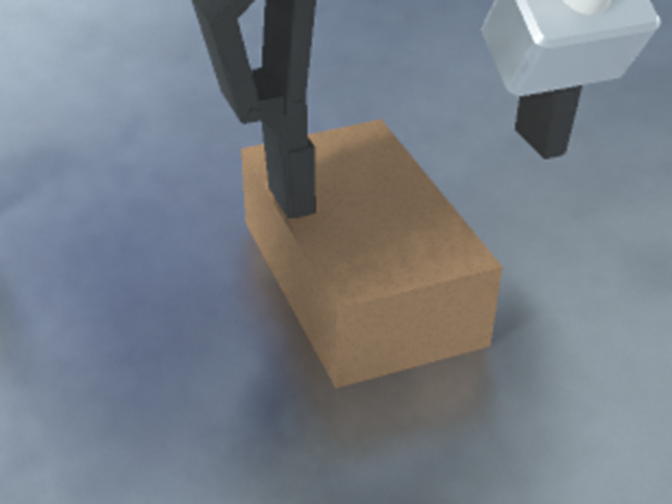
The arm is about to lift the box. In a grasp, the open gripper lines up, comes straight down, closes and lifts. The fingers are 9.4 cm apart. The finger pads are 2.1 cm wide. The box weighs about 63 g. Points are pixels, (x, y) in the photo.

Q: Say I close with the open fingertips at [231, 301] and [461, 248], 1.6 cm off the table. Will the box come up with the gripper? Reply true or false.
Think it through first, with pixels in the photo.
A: Way in: clear.
The fingers overlap it by 2.2 cm from their tips.
Width at the pads: 6.2 cm
Once gripped, the pads press on it head-on.
Weight: about 63 g
Center of mass: [360, 243], 1.3 cm horizontally from the middle of where it's gripped
The pads can hold that.
Answer: true
